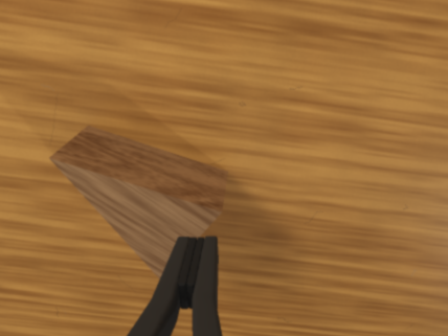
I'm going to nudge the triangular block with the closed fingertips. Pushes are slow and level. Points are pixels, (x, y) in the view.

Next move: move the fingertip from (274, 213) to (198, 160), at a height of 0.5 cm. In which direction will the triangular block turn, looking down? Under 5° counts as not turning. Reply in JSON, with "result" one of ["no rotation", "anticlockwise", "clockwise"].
{"result": "anticlockwise"}
